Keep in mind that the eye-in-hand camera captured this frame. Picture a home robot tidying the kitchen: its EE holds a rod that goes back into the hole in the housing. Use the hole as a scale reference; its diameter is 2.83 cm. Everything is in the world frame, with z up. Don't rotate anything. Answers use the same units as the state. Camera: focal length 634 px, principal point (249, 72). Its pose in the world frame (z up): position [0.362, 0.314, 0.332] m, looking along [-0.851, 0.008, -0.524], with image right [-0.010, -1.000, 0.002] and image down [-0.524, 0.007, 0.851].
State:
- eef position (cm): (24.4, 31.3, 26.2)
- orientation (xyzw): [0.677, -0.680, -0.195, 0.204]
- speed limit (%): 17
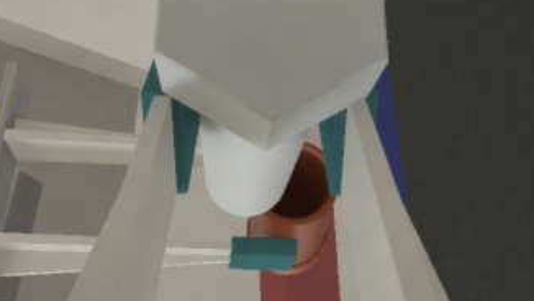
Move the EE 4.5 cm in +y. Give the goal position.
(24.4, 35.8, 26.2)
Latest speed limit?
17%
